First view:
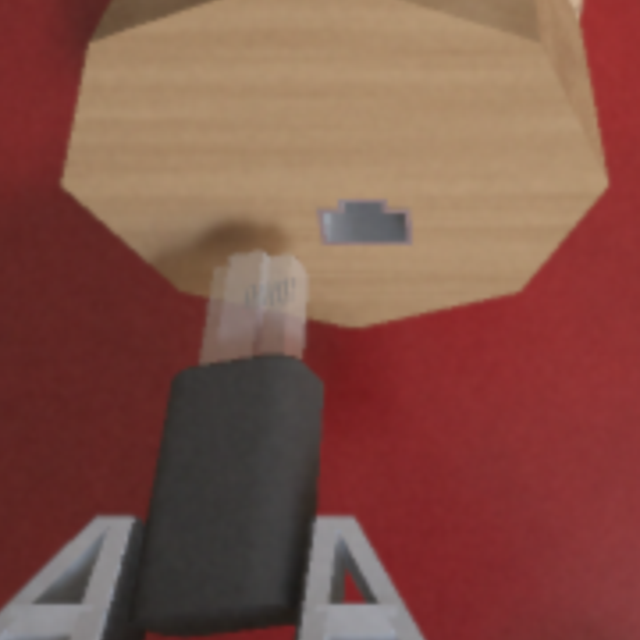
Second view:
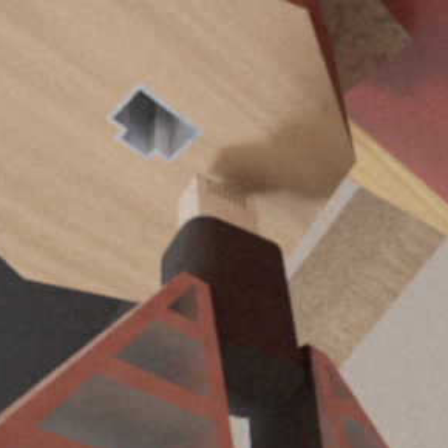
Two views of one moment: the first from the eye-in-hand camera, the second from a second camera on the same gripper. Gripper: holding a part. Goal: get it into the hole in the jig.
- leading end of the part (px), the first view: (262, 269)
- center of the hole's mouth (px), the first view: (365, 226)
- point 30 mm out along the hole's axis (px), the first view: (344, 438)
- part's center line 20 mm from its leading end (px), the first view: (245, 420)
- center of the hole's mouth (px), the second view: (155, 125)
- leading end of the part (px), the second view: (216, 199)
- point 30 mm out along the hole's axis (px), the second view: (150, 261)
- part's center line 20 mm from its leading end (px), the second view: (223, 279)
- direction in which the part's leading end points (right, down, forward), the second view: [-0.03, -0.78, 0.63]
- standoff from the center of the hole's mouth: 7.3 mm
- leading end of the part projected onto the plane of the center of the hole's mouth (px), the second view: (215, 170)
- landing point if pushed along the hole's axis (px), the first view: (271, 225)
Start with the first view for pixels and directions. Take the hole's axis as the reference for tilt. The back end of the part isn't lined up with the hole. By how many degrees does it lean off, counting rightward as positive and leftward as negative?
+5°
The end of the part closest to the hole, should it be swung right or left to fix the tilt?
It should be swung right.
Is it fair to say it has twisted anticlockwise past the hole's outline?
Yes
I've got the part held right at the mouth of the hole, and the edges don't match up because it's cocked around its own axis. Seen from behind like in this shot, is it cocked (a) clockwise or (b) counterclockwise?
b
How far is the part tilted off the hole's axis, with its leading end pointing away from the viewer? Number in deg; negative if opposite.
-5
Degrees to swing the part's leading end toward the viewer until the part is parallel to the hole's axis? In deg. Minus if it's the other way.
-5
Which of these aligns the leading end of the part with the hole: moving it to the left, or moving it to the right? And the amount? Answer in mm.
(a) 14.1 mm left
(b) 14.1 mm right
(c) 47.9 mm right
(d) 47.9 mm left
b
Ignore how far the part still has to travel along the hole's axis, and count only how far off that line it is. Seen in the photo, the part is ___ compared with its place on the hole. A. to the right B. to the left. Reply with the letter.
B
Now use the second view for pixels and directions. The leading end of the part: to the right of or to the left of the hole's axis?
right
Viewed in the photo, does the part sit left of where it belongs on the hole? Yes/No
No
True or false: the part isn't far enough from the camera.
False
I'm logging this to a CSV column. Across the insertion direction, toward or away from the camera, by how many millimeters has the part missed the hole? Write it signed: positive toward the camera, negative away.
-9.8
